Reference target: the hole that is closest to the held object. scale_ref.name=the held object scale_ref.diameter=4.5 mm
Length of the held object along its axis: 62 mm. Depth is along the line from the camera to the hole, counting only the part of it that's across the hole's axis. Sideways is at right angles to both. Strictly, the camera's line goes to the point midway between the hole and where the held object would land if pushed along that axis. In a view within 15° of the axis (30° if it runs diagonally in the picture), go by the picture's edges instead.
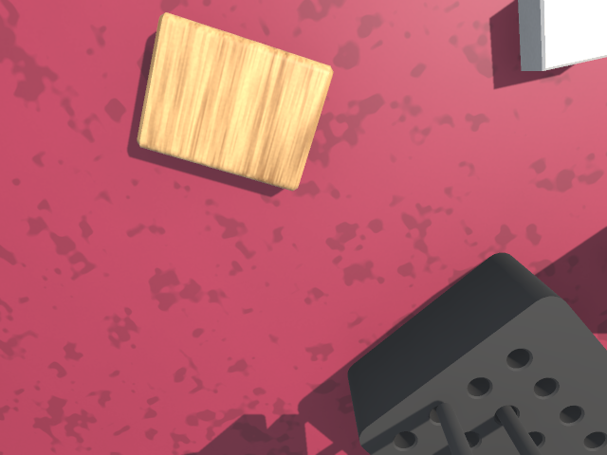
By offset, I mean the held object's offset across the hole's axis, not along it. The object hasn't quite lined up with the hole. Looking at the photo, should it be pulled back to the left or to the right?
It should be pulled back to the left.
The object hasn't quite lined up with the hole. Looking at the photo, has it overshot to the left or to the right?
It has overshot to the right.
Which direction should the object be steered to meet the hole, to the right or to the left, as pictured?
It should be steered to the left.
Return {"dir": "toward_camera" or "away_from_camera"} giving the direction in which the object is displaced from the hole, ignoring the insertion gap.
{"dir": "toward_camera"}
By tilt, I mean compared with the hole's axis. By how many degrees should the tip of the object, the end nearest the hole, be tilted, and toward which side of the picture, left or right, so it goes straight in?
2° to the left
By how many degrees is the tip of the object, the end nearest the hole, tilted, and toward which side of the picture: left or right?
2° to the right
